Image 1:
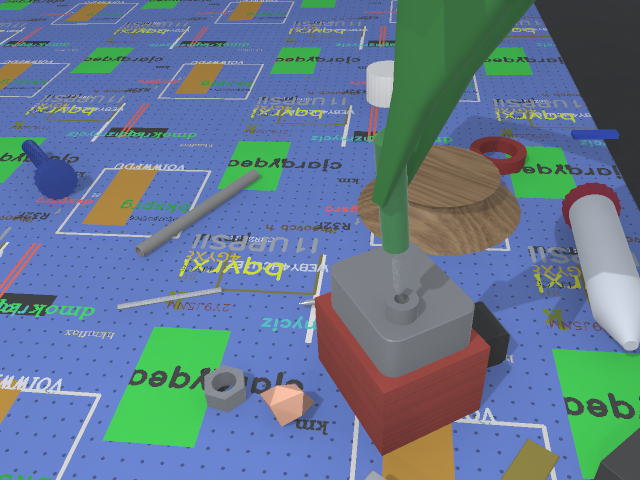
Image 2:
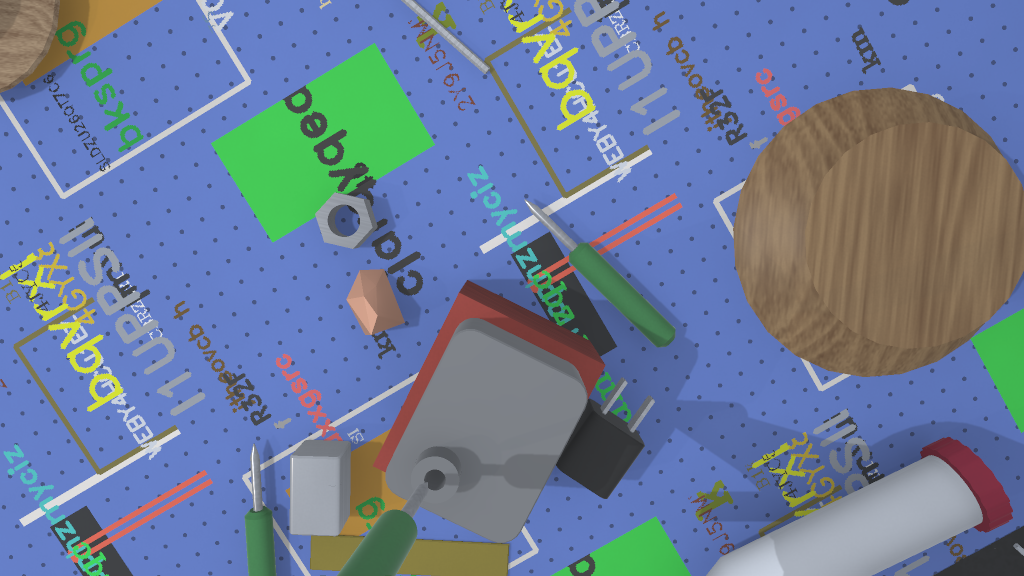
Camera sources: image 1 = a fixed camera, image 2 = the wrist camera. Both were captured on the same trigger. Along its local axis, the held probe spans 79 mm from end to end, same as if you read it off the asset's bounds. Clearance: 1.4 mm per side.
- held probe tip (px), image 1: (398, 295)
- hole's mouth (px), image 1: (401, 298)
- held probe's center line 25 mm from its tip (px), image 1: (396, 251)
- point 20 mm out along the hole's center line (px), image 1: (403, 261)
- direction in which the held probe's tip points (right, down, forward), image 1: [0.12, 0.72, 0.68]
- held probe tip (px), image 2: (427, 482)
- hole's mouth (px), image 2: (434, 480)
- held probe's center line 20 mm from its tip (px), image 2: (407, 514)
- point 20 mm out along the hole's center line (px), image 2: (426, 510)
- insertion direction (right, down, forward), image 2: [0.00, -0.09, 1.00]
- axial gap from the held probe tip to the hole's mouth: 3.2 mm
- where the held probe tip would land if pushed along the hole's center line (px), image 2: (428, 478)
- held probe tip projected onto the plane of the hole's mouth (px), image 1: (398, 300)
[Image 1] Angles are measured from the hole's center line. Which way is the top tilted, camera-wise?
Toward the camera.
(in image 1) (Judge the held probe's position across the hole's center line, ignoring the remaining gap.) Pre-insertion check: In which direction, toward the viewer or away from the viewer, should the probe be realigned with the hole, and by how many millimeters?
Away from the viewer, 1.4 mm
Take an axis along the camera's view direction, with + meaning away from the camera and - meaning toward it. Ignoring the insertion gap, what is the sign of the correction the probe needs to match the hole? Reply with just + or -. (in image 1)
+
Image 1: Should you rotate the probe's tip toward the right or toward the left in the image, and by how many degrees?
Toward the left, 4°
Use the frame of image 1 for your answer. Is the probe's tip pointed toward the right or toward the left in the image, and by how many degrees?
Toward the right, 4°
